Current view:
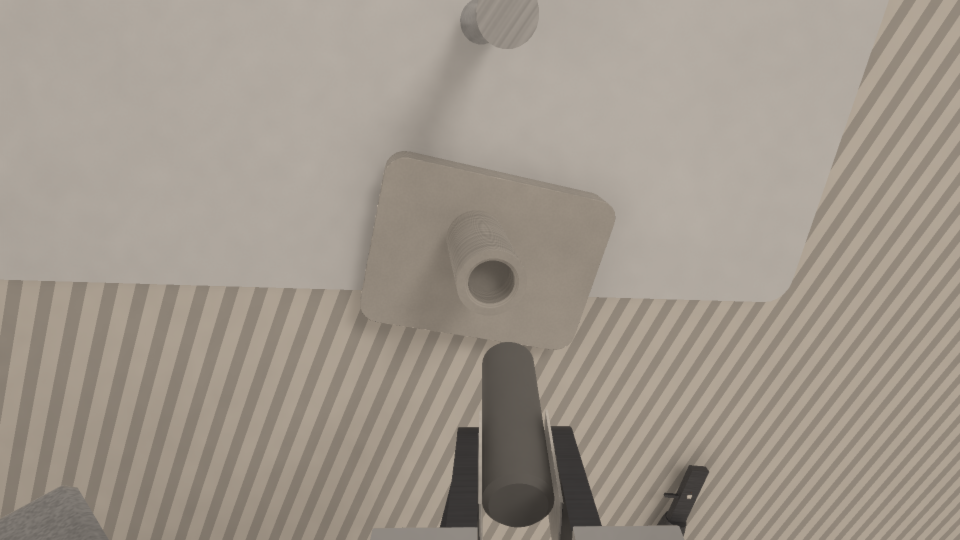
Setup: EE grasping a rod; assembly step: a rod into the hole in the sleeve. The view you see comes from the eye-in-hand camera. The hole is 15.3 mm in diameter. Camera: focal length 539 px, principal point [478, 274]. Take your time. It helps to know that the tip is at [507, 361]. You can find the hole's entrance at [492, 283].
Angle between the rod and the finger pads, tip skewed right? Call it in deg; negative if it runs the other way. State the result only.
0
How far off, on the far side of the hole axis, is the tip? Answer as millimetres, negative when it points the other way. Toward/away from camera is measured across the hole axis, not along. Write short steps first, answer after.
Tip at [507, 361], hole at [492, 283]
Gap along the axis ≈ 28.1 mm
Pushed straight in, it lands at [492, 315]
Its miss has a component of 30.3 px away from the camera
Scale that way ≈ 2.72 px/mm
Offset = 30.3 / 2.72 = 11.1 mm
Answer: 11.1
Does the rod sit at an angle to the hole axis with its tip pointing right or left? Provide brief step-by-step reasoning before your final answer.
Tip at [507, 361]
50 mm back along its center line: [518, 502]
If it were straight, that would be at [552, 496]
The difference has a component of 34.2 px left
At about 5.01 px/mm, that's 34.2 / 5.01 = 6.8 mm
Its tail end leans asin(6.8 / 50) = 8° that way, so its tip points right
Answer: Right
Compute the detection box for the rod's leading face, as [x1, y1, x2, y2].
[487, 343, 528, 378]
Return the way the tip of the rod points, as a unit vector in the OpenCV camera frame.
[0.01, -0.42, 0.91]
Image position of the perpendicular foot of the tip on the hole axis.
[507, 325]
